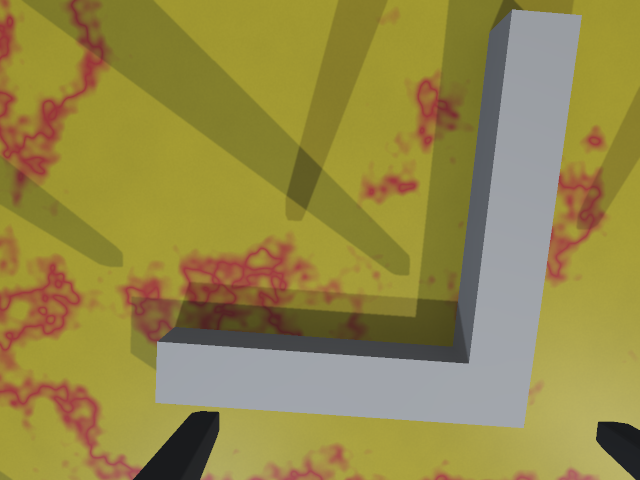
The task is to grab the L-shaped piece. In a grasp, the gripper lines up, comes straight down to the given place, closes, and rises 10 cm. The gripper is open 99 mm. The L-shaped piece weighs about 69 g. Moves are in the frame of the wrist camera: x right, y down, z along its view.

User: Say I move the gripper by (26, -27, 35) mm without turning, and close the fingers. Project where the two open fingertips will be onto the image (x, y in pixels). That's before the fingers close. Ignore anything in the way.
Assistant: (318, 294) and (589, 302)

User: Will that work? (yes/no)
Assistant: yes
